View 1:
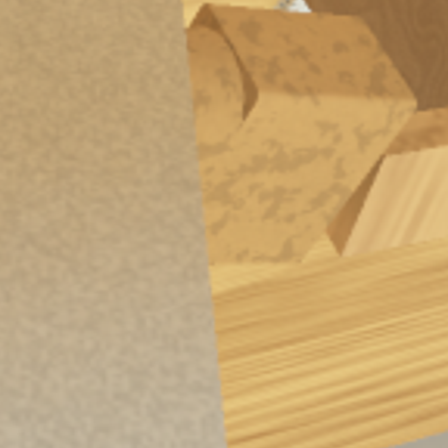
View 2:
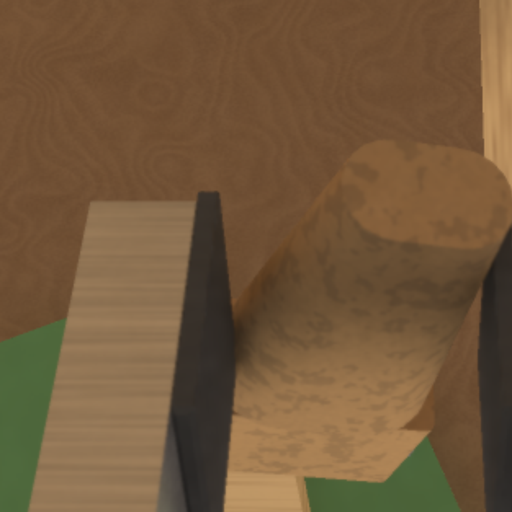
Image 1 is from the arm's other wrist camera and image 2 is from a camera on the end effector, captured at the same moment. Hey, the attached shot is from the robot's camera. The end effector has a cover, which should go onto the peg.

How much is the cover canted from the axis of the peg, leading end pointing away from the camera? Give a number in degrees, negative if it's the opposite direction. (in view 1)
13
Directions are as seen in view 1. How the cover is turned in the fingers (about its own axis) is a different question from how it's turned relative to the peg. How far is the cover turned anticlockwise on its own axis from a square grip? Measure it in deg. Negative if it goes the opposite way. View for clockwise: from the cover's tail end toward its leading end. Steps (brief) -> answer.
Across its leading end, its midline runs from (302, 98) to (357, 189)
Square in the fingers, that would run from (302, 98) to (357, 189)
So it's rolled about 0°
Answer: 0
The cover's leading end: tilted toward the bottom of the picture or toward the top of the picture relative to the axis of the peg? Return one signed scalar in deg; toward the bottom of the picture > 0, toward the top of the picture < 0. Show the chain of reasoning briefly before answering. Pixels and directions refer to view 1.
Leading end at (329, 143)
10 mm back along its center line: (250, 140)
If it were straight, that would be at (241, 157)
The difference has a component of 15.4 px toward the top of the picture
At about 10.01 px/mm, that's 15.4 / 10.01 = 1.5 mm
Its tail end leans asin(1.5 / 10) = 9° that way, so its leading end points toward the bottom of the picture
Answer: 9
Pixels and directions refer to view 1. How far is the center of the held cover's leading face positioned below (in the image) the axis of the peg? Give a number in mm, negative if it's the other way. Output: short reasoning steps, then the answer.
Leading end at (329, 143), peg at (351, 191)
Gap along the axis ≈ 4.5 mm
Pushed straight on, it lands at (368, 136)
Its miss has a component of 50.9 px toward the top of the picture
Scale that way ≈ 9.54 px/mm
Offset = 50.9 / 9.54 = 5.3 mm
Answer: -5.3
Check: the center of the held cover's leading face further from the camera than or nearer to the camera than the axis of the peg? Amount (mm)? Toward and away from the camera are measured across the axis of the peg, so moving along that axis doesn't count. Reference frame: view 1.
Nearer, 5.6 mm
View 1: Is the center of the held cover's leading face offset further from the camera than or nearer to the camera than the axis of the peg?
Nearer
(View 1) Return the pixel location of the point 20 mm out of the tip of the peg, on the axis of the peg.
(179, 221)
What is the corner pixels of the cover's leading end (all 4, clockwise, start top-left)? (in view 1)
(360, 13), (422, 103), (299, 267), (248, 177)
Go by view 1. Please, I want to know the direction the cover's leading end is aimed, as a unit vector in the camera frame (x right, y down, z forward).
[0.87, 0.05, 0.50]
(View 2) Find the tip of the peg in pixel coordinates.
(222, 442)
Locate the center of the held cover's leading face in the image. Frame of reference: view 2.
(285, 422)
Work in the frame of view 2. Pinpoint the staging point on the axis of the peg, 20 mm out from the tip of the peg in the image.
(203, 381)
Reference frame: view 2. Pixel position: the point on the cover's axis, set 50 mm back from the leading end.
(399, 240)
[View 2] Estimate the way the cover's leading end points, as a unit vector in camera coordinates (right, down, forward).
[-0.26, 0.42, 0.87]
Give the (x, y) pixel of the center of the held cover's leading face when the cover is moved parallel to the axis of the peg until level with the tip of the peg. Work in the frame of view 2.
(287, 434)
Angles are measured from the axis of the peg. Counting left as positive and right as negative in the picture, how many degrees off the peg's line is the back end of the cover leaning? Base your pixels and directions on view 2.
-15°
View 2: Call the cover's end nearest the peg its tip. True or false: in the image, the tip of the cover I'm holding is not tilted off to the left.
False
